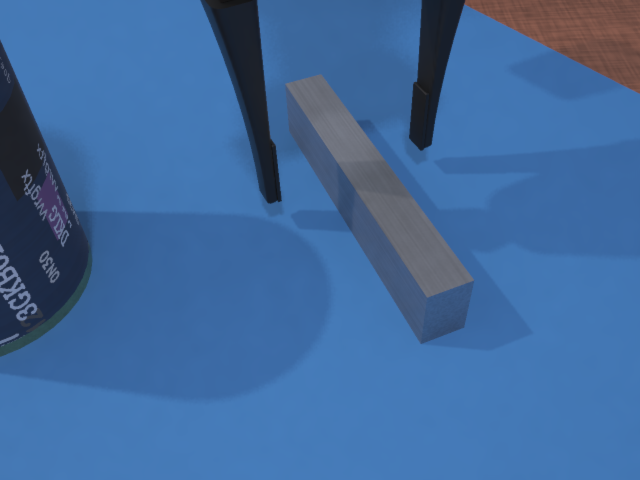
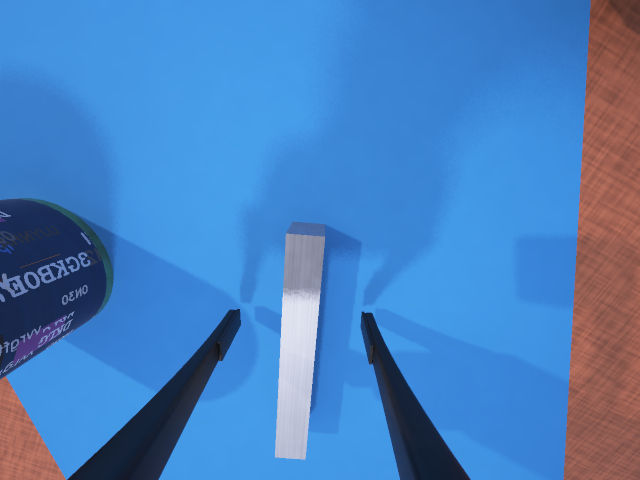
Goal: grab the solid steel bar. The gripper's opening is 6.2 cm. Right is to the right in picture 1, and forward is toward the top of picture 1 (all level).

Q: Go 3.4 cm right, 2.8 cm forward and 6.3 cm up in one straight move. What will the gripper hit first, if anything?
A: Nothing
